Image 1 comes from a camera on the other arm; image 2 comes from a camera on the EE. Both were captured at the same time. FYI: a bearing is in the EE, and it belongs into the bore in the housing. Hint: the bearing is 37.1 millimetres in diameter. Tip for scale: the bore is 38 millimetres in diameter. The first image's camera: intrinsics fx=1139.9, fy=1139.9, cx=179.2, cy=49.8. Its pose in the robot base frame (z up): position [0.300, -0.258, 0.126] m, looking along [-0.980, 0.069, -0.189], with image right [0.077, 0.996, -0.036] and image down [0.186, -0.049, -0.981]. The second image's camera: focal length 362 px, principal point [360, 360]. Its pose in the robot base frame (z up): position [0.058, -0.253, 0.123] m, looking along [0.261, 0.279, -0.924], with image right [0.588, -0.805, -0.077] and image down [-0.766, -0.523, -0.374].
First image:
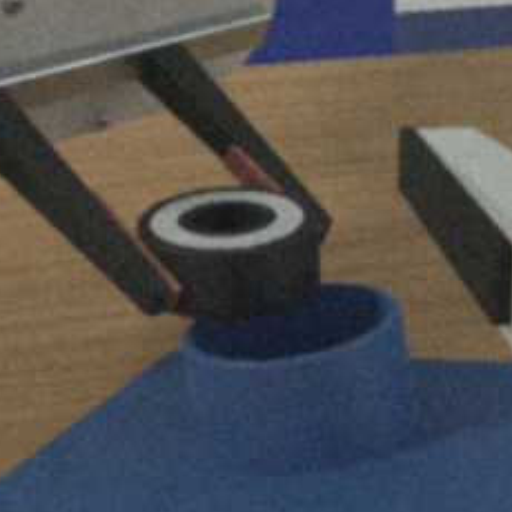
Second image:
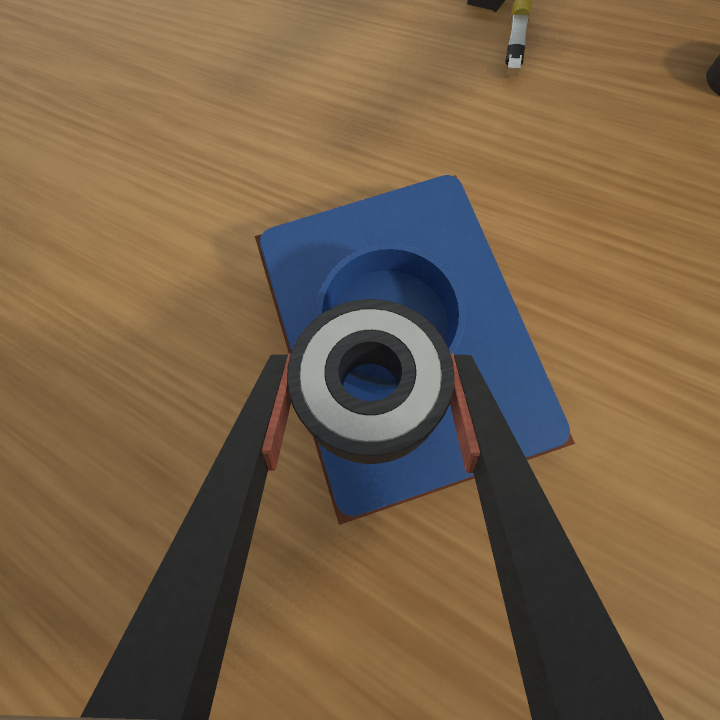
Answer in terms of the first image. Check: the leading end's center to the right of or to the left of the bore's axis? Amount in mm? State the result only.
Left, 9.9 mm
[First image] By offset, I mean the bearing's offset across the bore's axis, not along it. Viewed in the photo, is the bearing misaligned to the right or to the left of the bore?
Left
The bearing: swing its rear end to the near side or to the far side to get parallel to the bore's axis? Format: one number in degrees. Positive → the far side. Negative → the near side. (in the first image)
8
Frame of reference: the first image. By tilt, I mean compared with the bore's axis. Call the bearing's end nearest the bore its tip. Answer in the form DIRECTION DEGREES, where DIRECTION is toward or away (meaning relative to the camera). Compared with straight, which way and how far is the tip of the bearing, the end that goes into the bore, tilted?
away 8
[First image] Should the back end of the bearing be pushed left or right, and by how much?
Left, 7°
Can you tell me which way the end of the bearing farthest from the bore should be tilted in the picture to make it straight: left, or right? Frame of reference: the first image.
Left
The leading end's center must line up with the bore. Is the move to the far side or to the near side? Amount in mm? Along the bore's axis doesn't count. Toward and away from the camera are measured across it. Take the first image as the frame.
Near side, 20.6 mm
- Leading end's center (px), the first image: [230, 279]
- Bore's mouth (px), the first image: [289, 319]
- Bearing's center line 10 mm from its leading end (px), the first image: [227, 234]
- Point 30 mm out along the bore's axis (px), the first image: [260, 166]
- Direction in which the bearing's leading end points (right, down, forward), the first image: [0.07, 0.97, 0.23]
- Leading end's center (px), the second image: [370, 389]
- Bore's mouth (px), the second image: [390, 311]
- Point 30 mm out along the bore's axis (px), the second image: [399, 259]
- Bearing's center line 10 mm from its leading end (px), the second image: [370, 375]
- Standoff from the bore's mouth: 3.4 mm
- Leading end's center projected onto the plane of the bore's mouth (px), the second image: [370, 390]
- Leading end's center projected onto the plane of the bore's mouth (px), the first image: [233, 295]
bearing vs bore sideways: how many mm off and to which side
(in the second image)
5.7 mm, left
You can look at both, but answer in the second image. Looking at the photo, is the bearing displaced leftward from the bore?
Yes
